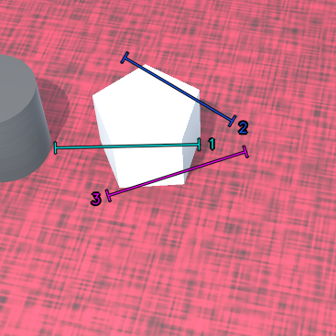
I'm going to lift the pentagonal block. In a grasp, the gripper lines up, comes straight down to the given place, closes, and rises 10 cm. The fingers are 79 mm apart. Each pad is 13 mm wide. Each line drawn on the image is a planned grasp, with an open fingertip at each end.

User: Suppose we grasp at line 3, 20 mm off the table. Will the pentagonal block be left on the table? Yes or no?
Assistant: Yes
